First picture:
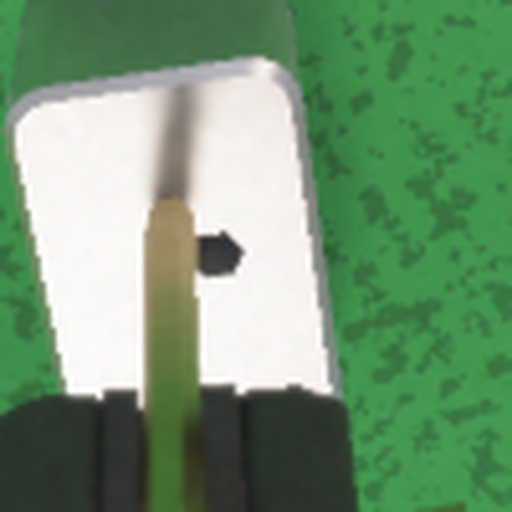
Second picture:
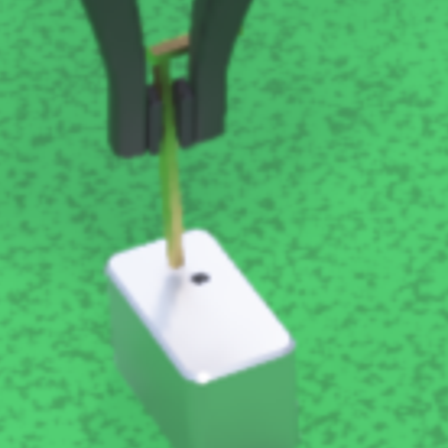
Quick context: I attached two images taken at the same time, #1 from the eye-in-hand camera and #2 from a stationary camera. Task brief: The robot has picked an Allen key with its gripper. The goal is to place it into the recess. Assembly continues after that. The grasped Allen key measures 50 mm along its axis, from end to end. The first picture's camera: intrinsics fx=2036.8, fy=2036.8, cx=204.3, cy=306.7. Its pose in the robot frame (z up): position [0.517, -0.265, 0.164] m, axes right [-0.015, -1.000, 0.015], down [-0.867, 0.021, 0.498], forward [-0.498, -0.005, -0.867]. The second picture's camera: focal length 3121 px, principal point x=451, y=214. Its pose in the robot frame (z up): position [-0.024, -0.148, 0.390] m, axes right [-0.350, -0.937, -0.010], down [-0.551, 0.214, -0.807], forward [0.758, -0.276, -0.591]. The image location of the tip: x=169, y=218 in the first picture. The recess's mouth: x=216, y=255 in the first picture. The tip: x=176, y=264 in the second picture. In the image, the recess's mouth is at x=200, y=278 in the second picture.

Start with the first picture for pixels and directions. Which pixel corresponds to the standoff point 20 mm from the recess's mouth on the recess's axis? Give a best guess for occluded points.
x=222, y=393

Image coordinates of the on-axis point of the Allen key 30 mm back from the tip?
x=172, y=427

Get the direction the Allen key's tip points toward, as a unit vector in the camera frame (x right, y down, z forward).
[-0.02, -0.48, 0.88]

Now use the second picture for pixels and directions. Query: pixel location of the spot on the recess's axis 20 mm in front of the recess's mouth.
x=193, y=194

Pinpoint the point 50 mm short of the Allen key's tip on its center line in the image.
x=159, y=44

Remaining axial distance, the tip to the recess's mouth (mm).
1 mm

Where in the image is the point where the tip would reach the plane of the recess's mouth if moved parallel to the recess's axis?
x=176, y=270

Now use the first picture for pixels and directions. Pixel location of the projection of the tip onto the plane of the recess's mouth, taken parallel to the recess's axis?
x=169, y=210

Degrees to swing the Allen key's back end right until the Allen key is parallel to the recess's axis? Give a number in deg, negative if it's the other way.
-0.3

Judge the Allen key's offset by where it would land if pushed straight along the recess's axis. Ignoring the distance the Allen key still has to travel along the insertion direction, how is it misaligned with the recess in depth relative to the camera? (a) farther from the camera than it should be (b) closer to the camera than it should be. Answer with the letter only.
b

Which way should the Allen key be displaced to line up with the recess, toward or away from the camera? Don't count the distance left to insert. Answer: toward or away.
away

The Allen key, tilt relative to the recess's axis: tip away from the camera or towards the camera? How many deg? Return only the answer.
Away, 1.2°
